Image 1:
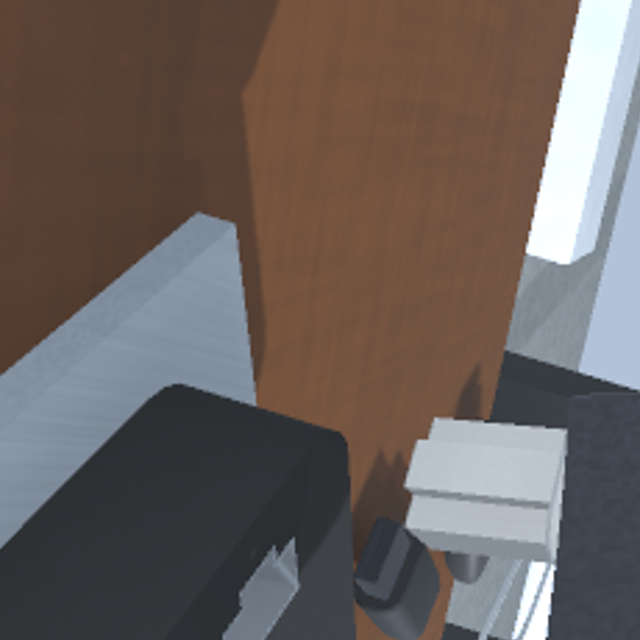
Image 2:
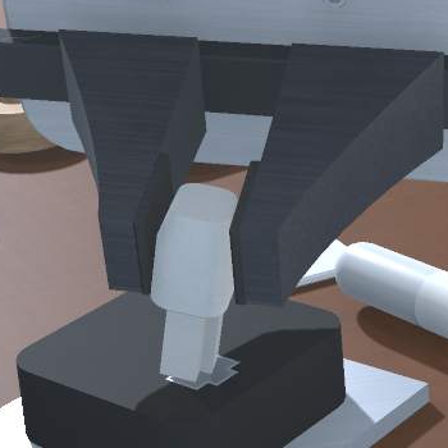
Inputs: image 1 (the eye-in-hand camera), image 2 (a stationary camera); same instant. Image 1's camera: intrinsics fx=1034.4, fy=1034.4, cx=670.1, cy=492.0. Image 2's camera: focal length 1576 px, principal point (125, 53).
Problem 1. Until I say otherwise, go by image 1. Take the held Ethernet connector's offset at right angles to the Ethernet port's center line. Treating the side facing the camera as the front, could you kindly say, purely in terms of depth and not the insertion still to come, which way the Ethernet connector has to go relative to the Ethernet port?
Toward the front
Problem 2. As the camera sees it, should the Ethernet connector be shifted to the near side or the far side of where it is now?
the near side
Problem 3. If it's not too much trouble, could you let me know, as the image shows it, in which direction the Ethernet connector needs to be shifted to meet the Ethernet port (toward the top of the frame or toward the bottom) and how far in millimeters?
Toward the bottom of the frame, 16.6 mm
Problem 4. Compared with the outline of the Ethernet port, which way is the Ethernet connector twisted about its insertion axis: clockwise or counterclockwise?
It's twisted counterclockwise.
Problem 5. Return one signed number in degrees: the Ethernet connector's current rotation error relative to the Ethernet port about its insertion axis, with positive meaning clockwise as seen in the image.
-27
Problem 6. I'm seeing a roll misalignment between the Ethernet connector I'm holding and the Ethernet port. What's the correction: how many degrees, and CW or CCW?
27° CW
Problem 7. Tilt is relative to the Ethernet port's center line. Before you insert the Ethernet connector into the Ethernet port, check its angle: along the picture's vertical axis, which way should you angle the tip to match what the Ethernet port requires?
Up
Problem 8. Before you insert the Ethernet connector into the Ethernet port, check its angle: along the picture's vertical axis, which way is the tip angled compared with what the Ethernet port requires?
Down
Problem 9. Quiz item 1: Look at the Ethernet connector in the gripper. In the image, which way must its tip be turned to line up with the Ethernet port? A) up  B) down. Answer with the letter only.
A
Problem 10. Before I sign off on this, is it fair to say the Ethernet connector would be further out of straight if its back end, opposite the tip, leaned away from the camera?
No
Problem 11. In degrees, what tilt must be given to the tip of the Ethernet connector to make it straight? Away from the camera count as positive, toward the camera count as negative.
-12°
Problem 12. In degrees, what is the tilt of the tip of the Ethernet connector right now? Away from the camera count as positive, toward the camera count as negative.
+12°
